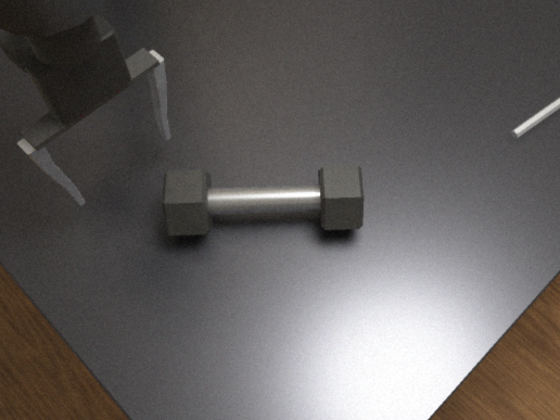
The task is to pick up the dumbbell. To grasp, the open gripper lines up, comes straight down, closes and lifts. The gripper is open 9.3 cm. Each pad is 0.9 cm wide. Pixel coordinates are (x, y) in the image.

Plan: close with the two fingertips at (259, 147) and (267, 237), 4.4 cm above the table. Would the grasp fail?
Yes.
